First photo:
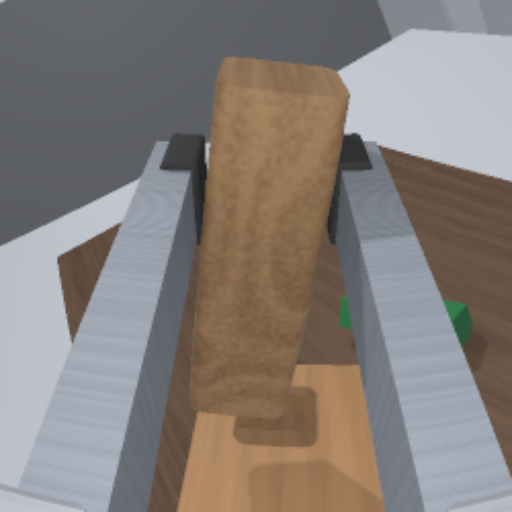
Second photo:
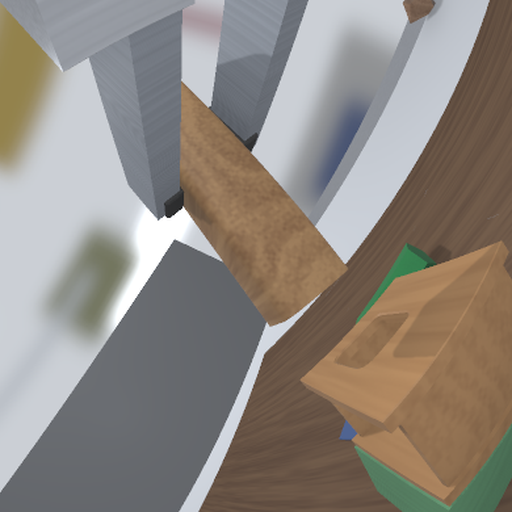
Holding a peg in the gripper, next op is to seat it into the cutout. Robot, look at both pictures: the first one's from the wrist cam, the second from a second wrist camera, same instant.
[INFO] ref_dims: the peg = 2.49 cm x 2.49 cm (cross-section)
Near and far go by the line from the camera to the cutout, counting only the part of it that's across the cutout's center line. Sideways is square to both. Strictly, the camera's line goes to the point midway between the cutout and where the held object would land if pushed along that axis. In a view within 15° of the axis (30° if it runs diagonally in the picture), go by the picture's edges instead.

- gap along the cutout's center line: 28.9 mm
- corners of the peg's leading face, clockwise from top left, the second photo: x=267, y=327, x=322, y=284, x=352, y=265, x=287, y=320
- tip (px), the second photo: x=307, y=299

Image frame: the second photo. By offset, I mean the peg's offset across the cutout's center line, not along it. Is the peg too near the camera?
Yes

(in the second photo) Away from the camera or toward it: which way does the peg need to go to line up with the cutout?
away
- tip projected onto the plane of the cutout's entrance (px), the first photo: x=238, y=433
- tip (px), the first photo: x=238, y=382
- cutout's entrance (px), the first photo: x=277, y=413

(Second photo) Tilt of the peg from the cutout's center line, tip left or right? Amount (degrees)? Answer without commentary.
3 deg left
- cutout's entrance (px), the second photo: x=370, y=338
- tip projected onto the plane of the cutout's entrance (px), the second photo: x=361, y=364
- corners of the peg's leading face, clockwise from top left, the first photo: x=197, y=347, x=282, y=355, x=285, y=419, x=187, y=410

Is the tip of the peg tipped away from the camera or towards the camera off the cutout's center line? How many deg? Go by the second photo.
6 deg towards
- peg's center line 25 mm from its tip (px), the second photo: x=260, y=237
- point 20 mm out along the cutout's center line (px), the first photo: x=280, y=379
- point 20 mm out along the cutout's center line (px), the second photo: x=338, y=297
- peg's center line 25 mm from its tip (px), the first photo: x=247, y=319

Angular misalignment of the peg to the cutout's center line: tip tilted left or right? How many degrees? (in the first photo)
5 deg left

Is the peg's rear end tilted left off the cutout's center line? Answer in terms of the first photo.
no
